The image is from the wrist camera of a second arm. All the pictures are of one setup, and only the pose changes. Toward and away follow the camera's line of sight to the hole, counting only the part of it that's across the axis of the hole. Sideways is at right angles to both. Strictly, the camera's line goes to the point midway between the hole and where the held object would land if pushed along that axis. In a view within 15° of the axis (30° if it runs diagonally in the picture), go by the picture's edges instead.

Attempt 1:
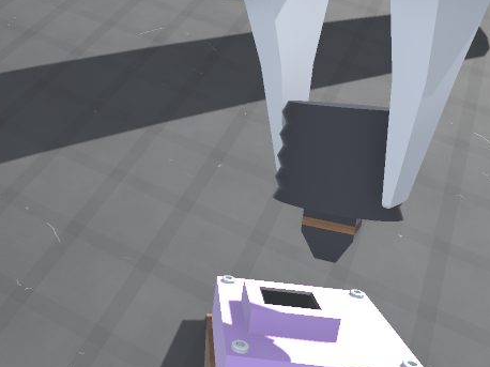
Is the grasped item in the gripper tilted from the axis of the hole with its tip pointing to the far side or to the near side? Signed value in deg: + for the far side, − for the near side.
+2.4

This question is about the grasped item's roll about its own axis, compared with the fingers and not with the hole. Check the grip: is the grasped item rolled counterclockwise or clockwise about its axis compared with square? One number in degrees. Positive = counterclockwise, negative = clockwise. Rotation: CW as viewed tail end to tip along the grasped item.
+22.1

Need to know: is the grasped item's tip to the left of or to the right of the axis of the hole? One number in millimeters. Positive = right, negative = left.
+11.6

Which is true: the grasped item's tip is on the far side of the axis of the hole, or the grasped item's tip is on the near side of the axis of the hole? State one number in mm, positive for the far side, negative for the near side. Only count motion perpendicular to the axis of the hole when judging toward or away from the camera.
-11.9

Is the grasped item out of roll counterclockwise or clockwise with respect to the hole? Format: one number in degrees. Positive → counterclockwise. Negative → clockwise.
-28.9

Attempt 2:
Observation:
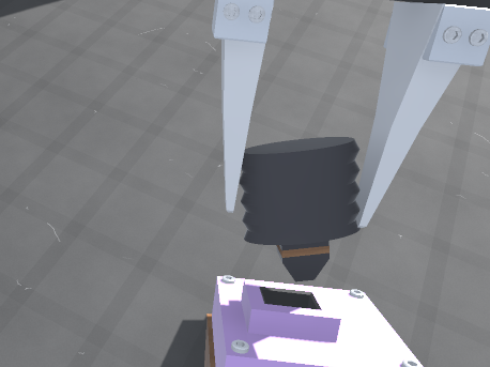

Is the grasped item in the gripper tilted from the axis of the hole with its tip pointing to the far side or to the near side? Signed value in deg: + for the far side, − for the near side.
+7.3

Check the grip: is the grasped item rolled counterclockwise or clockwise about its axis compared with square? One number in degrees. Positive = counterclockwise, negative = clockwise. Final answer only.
+1.8

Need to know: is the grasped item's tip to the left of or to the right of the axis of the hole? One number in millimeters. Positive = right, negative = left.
+4.4

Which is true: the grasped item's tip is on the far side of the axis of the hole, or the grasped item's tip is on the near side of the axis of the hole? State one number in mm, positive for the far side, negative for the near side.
+3.8

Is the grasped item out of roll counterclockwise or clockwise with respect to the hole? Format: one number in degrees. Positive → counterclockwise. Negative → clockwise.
+1.3

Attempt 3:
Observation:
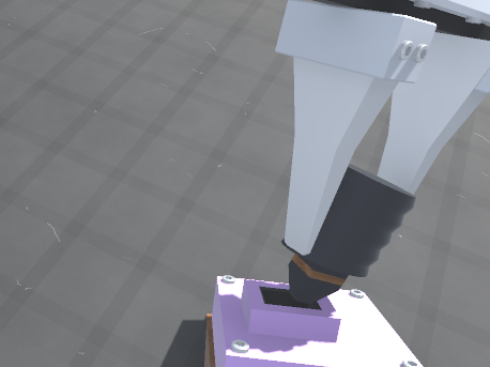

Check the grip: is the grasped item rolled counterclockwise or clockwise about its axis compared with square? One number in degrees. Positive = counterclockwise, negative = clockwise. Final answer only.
-13.9

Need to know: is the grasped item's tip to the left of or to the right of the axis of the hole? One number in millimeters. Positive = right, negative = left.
+4.3

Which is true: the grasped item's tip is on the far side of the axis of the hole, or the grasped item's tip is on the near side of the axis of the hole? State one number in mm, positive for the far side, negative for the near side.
-2.9

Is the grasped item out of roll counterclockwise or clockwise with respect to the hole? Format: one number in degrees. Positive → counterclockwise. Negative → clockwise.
+25.9

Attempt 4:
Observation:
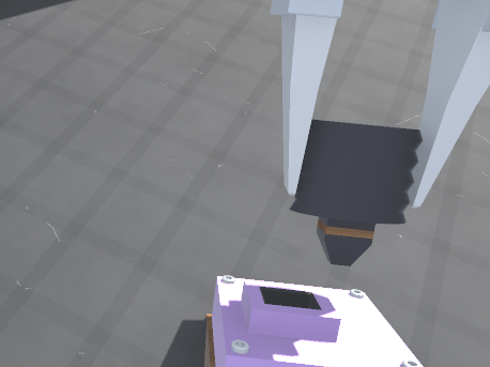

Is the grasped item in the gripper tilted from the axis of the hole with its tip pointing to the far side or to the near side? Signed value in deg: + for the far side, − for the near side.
-2.6

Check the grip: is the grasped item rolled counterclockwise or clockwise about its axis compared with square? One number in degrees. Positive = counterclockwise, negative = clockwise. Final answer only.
+0.3

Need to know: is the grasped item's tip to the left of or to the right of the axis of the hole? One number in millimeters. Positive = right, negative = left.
+17.2

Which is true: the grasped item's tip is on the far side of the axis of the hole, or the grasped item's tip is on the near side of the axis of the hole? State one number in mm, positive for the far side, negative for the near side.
+6.7

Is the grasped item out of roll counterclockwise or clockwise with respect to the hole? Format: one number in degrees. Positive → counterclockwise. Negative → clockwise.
+0.3

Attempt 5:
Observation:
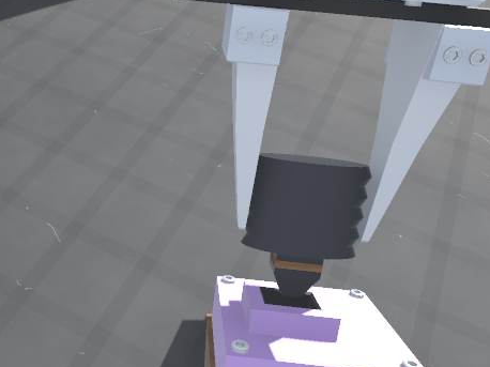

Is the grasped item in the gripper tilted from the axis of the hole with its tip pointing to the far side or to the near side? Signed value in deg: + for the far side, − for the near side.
0.0

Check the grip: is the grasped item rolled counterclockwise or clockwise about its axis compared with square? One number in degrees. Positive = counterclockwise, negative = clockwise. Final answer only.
0.0

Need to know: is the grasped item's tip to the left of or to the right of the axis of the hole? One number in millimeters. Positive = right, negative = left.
0.0

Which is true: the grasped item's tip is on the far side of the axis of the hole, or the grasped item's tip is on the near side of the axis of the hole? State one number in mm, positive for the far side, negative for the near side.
0.0

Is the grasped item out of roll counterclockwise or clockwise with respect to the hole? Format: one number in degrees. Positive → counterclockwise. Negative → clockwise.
0.0

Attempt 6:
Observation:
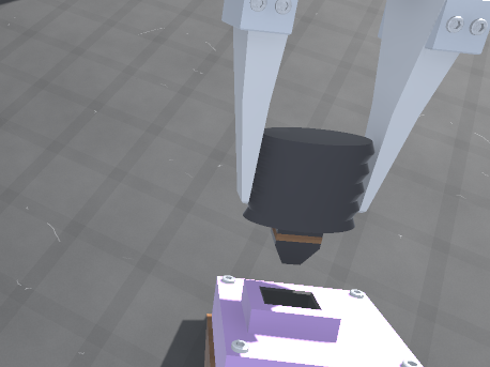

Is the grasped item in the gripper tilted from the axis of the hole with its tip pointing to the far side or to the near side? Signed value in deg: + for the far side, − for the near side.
+11.0

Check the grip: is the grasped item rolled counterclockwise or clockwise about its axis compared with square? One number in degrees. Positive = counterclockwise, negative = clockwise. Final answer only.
-4.3

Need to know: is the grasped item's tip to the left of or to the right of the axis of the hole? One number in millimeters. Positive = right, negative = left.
-2.3

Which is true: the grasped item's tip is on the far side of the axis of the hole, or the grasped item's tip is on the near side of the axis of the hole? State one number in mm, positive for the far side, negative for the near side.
+11.2

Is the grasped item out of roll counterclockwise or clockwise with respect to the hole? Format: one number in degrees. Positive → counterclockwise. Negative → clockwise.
+1.6

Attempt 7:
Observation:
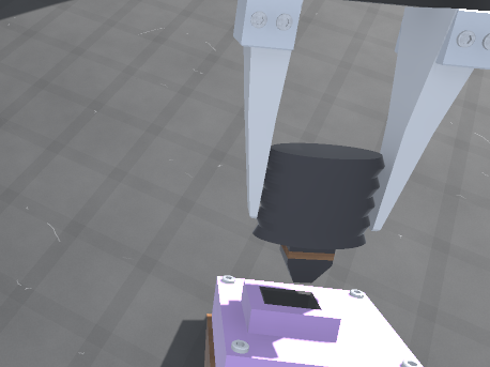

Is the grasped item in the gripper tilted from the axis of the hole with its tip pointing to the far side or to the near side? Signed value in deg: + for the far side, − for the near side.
+8.0

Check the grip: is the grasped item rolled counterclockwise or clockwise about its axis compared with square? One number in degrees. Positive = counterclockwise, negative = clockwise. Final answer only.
+5.0

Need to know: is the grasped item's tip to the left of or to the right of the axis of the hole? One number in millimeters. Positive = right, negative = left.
+3.4

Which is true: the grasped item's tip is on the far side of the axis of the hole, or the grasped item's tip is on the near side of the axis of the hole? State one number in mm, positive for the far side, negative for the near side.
+6.2

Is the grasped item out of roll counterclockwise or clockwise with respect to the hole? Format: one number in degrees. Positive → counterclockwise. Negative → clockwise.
+4.9

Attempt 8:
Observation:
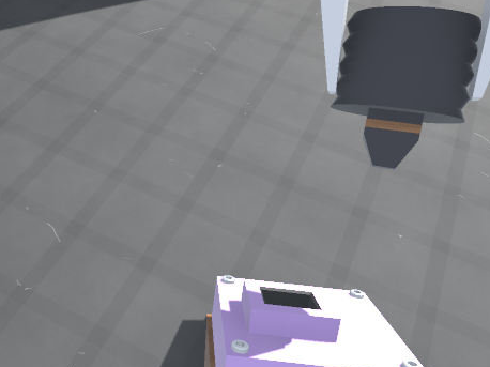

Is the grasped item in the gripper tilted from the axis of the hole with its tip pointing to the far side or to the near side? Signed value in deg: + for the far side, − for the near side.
-13.4

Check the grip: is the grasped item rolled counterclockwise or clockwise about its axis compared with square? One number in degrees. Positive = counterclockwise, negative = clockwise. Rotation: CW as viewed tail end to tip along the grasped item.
+0.7

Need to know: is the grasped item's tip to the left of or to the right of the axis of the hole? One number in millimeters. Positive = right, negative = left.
+26.2

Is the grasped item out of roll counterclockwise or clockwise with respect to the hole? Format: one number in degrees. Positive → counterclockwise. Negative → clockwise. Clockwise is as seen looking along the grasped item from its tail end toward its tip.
-19.4
